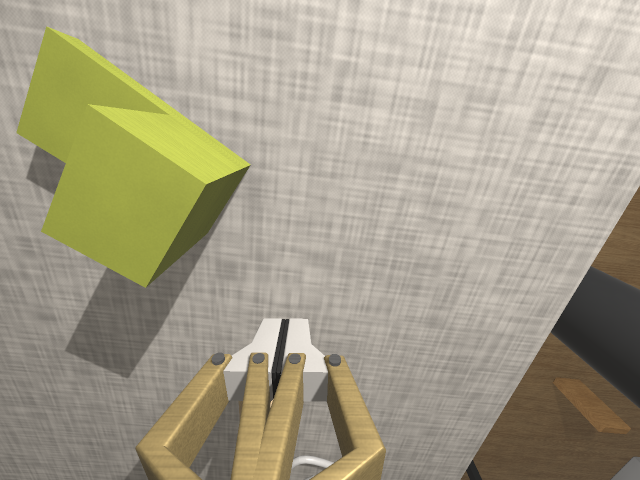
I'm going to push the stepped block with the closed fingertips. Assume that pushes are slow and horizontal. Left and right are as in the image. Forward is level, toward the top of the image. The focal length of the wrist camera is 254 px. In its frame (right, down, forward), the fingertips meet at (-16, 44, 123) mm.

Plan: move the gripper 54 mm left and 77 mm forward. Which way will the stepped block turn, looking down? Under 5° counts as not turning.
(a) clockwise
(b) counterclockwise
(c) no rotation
b
